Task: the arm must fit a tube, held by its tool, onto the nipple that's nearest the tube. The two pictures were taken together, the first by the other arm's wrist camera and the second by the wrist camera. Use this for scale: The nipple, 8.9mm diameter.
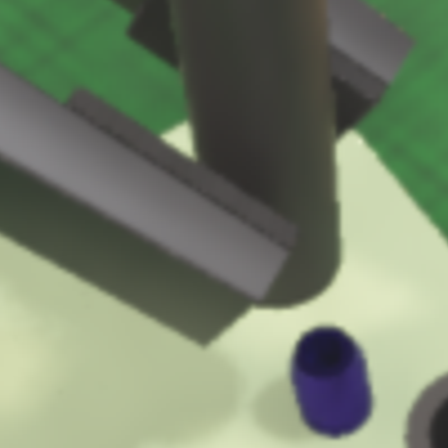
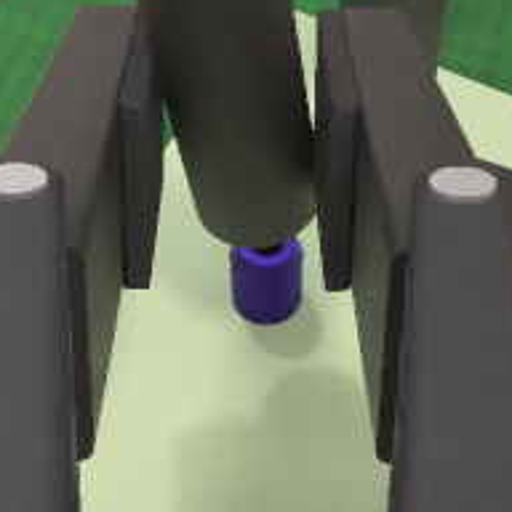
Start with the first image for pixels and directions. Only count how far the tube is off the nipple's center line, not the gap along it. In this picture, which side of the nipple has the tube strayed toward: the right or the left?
It has strayed toward the left.

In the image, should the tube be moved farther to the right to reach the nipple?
Yes

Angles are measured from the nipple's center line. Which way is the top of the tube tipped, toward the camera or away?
away

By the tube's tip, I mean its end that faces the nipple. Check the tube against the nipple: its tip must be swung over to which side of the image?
Right

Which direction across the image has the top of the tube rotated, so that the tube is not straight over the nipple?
Right

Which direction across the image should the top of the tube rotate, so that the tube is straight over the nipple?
Left

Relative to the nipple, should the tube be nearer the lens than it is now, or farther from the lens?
Nearer
